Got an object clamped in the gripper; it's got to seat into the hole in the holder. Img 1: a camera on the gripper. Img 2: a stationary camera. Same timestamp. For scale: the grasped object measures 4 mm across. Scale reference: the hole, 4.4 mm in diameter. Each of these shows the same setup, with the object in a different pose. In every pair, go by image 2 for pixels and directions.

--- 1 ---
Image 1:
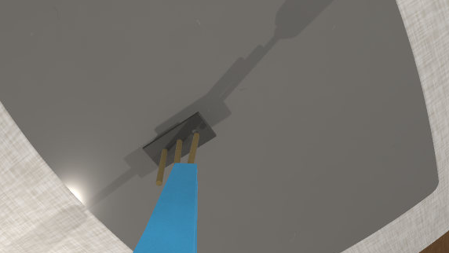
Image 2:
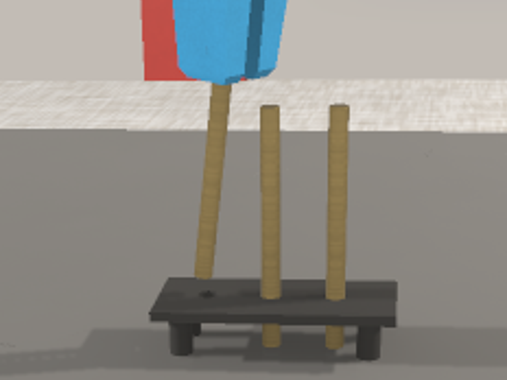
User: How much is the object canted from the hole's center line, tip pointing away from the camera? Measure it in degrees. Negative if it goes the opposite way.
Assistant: 1
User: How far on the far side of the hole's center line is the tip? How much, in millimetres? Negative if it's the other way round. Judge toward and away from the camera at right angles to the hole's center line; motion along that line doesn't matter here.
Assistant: 1.0
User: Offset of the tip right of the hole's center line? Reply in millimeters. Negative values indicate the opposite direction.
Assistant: -0.9
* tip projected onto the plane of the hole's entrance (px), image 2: (203, 292)
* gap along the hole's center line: 3.7 mm

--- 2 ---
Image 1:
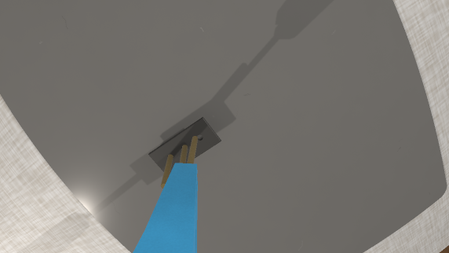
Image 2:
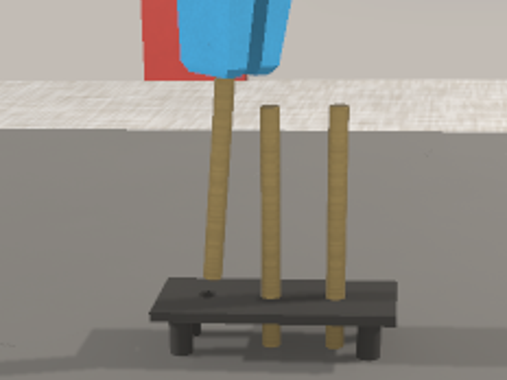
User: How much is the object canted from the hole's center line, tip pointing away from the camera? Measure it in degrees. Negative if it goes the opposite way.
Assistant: -1
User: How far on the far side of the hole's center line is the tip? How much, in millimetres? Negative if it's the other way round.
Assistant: -3.4
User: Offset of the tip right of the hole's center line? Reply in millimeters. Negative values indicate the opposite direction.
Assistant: 1.1
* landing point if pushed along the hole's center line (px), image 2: (213, 299)
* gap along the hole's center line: 4.7 mm

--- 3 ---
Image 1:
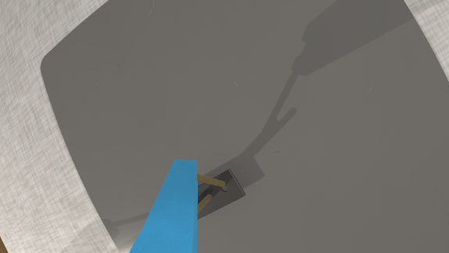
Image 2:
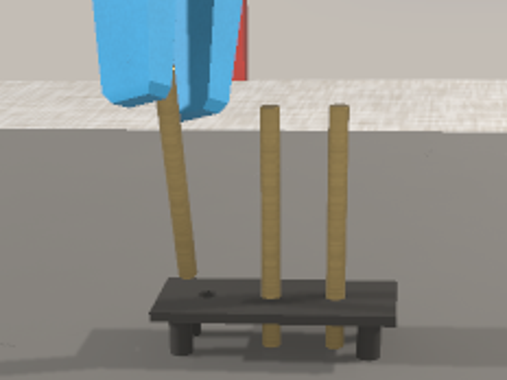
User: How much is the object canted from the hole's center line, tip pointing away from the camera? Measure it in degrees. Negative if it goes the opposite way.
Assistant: 26
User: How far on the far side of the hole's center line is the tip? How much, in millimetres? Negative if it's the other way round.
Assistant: -3.8
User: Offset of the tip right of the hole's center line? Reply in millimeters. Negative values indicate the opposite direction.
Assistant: -4.0
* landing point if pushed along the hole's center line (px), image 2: (188, 300)
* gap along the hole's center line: 6.0 mm
